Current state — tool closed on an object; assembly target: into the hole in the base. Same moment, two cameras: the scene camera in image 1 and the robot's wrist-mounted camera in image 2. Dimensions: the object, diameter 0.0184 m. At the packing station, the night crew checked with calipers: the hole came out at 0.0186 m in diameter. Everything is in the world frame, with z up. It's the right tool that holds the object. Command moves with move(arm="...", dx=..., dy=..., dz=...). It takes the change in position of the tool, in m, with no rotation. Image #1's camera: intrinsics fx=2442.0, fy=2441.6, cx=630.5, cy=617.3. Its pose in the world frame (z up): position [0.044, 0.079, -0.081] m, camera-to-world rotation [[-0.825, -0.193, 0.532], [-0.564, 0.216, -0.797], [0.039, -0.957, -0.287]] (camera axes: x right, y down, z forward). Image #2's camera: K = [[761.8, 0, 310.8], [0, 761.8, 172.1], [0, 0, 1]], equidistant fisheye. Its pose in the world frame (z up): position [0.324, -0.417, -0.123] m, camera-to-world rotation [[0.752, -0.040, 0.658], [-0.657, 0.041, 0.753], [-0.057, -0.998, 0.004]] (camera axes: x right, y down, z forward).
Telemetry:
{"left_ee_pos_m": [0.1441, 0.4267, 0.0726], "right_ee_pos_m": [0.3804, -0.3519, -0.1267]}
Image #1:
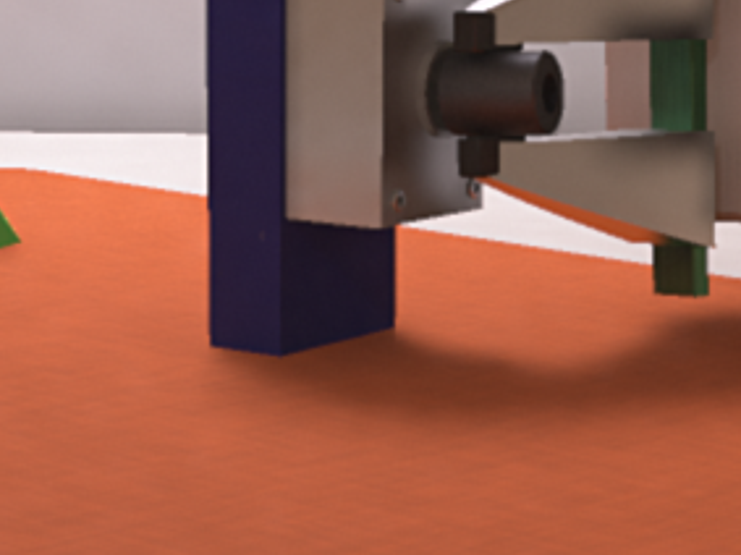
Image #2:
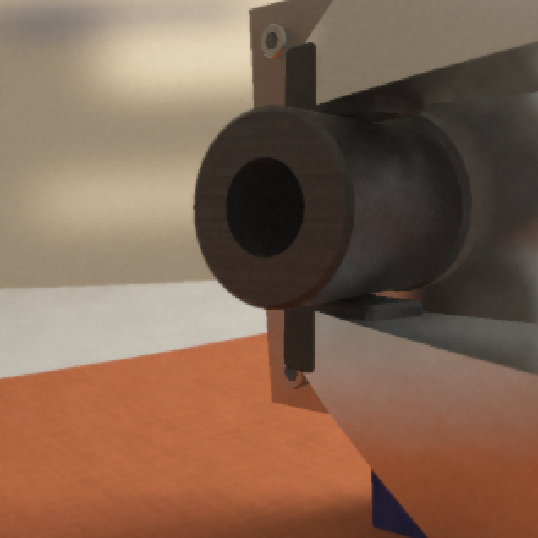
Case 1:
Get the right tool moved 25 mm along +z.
move(arm="right", dx=0.0000, dy=0.0000, dz=0.0250)
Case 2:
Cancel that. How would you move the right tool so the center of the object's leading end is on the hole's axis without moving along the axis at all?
move(arm="right", dx=-0.0001, dy=0.0004, dz=0.0008)
